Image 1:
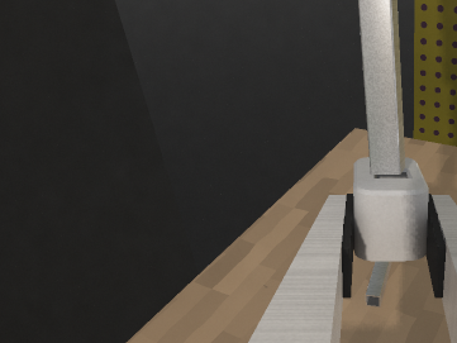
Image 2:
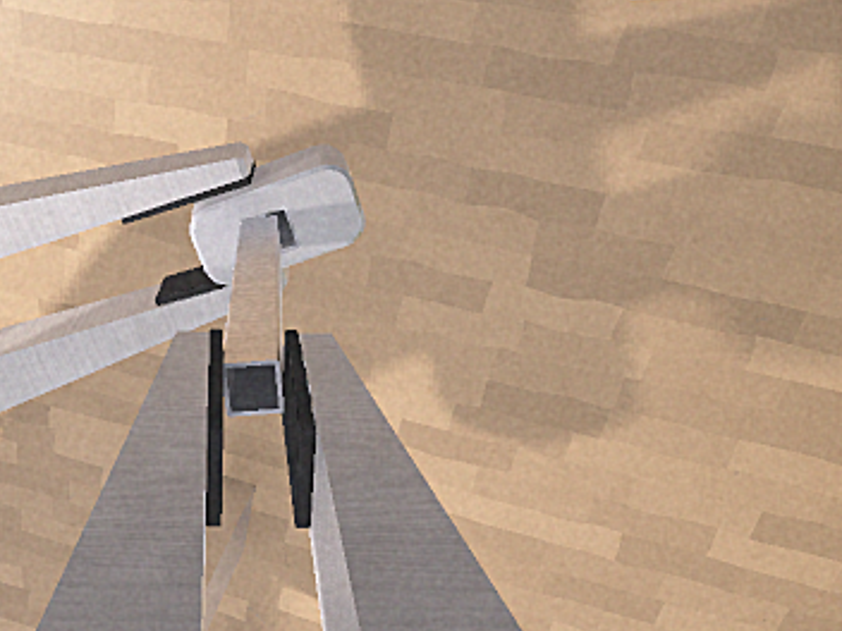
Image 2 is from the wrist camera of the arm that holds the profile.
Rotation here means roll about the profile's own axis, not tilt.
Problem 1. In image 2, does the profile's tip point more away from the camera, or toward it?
Away
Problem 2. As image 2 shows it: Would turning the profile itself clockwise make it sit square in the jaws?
Yes
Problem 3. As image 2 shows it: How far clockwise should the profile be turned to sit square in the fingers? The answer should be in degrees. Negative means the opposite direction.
7
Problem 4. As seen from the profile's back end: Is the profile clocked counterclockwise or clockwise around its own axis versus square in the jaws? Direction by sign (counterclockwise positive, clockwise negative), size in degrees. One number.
7
